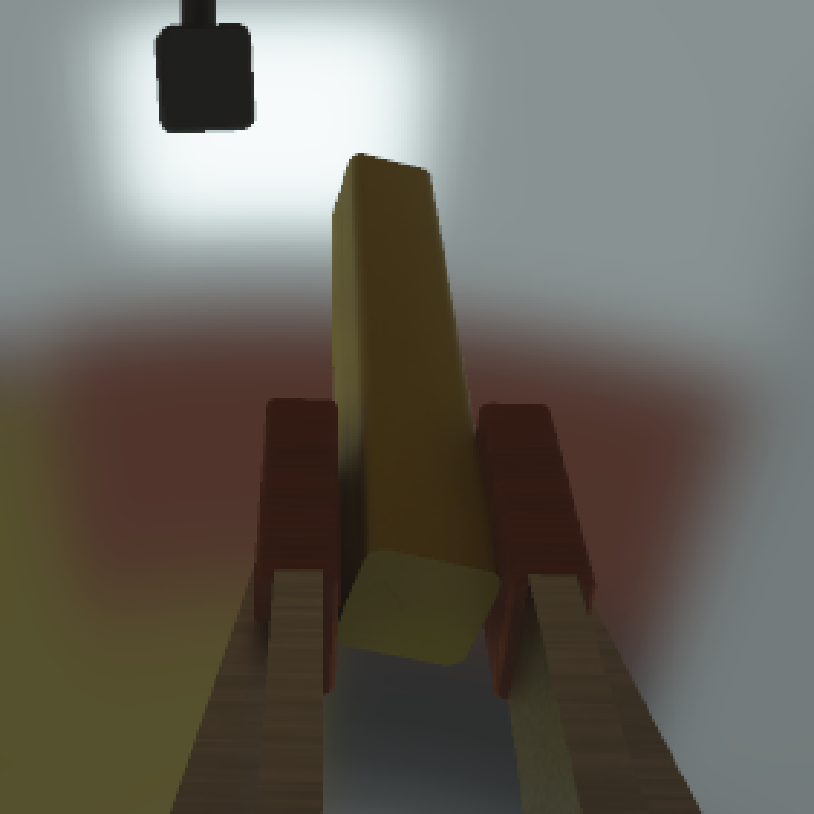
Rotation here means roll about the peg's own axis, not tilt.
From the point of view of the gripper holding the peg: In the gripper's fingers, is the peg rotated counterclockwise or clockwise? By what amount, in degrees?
Clockwise, 14.0°
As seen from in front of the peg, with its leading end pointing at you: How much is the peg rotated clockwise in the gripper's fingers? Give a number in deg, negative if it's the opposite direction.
-14.0
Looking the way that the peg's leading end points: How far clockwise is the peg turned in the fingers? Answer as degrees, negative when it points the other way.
+14.0
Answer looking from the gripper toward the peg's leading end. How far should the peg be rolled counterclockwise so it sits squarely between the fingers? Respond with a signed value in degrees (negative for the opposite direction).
+14.0
